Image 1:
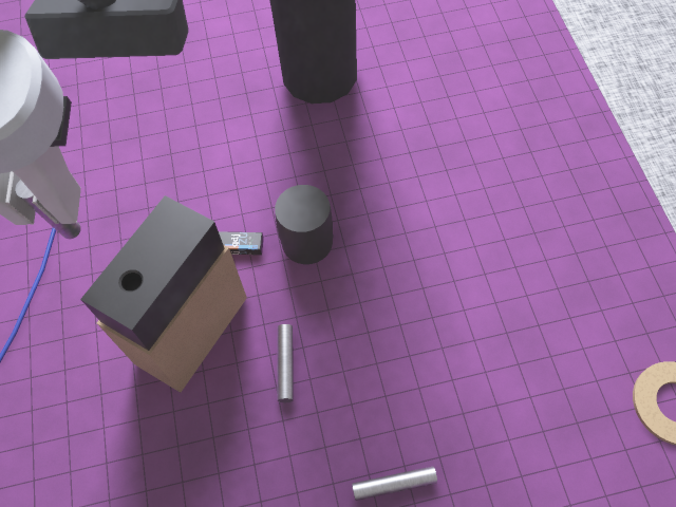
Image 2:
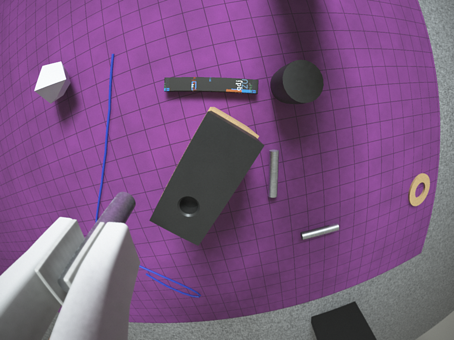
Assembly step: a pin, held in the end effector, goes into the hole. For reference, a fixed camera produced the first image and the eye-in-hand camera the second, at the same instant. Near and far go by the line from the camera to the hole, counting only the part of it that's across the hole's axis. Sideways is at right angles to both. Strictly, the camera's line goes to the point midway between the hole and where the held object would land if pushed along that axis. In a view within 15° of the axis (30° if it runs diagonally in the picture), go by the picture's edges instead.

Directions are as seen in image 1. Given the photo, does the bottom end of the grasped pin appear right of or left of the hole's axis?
left
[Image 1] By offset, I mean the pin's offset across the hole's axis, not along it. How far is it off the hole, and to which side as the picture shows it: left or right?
10.6 mm to the left
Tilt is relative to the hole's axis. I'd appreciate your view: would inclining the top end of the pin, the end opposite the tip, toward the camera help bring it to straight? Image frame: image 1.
No
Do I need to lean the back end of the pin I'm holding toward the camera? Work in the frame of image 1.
No.
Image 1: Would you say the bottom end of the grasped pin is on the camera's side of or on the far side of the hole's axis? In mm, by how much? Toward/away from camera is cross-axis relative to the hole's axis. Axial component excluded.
far side, 31.9 mm
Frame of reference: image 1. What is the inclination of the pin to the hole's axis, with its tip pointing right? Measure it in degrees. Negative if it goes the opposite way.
5
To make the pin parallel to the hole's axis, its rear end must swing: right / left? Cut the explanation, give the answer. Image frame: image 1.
right
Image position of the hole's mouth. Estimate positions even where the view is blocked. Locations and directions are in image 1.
(130,280)
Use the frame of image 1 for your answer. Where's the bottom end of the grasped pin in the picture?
(71,229)
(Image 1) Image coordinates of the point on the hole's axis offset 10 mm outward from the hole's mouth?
(126,273)
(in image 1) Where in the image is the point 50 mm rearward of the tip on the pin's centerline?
(33,194)
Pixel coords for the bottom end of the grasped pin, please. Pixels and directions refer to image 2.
(125,201)
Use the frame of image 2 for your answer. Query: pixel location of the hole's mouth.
(188,206)
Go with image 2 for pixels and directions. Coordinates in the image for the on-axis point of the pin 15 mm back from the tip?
(114,218)
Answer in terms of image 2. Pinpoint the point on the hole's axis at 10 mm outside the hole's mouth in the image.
(186,213)
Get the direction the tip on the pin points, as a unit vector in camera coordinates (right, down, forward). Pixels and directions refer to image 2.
[-0.01, -0.41, 0.91]
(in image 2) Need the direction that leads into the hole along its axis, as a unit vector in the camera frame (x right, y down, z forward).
[-0.01, -0.29, 0.96]
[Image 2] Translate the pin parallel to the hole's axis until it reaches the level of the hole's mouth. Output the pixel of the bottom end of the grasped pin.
(145,180)
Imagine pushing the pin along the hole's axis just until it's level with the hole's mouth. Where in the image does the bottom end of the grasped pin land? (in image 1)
(90,255)
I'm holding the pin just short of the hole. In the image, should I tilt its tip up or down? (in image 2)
Down
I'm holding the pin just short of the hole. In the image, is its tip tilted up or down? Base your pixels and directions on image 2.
Up
